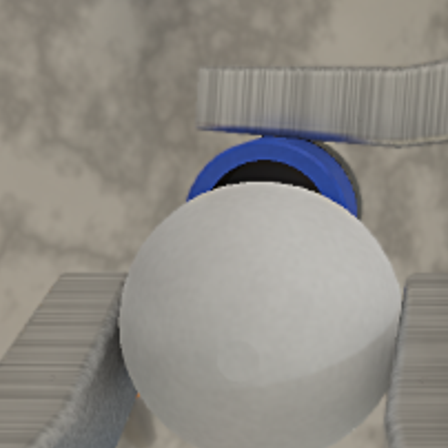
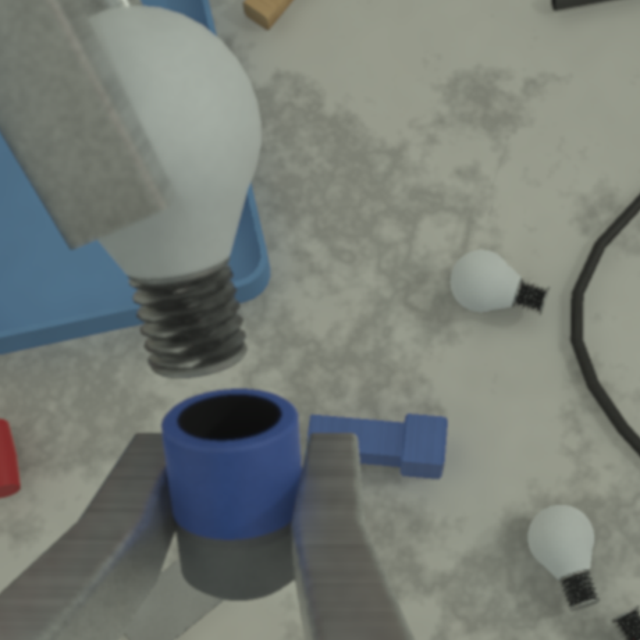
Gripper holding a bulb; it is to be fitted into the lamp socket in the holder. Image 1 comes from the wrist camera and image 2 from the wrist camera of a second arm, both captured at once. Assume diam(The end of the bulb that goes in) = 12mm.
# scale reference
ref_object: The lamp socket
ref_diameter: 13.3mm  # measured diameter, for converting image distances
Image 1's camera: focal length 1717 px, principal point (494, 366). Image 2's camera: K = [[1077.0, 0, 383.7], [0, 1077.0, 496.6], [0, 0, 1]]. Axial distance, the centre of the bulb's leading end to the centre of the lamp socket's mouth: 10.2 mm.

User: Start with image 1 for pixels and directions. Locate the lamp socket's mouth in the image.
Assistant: (265, 223)

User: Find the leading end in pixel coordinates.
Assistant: (306, 256)

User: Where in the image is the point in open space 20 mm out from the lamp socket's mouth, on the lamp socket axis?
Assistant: (240, 242)

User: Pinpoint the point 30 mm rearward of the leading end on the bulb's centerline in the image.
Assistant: (255, 334)

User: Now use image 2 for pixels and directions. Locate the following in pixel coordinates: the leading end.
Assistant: (199, 359)

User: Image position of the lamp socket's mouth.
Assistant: (229, 416)

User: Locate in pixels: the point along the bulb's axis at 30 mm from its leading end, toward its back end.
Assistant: (139, 93)

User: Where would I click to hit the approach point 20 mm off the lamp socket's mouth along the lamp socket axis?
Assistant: (214, 264)

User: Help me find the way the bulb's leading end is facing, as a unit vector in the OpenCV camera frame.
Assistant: [0.12, 0.87, 0.48]

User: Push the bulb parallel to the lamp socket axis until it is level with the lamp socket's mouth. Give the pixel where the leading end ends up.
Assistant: (208, 436)

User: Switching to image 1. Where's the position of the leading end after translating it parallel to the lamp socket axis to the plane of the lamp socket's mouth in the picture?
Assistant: (315, 245)

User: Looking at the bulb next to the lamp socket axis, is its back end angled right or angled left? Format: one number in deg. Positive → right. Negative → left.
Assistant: -3

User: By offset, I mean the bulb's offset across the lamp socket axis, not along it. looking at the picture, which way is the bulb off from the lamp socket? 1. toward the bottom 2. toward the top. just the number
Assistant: 1

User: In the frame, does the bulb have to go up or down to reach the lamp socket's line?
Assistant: It has to go up in the frame.

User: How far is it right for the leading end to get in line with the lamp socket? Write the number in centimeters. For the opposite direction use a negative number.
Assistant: -0.5

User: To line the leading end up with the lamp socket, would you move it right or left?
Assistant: Left

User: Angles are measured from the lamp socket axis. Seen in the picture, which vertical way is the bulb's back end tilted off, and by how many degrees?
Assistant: Down, 6°

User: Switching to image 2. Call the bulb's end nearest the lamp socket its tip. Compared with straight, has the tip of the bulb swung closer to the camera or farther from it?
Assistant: closer

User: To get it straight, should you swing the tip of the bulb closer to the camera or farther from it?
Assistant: farther

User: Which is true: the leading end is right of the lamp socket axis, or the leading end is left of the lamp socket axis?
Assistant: Left

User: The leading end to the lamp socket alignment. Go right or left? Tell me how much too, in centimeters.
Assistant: Right, 0.3 cm
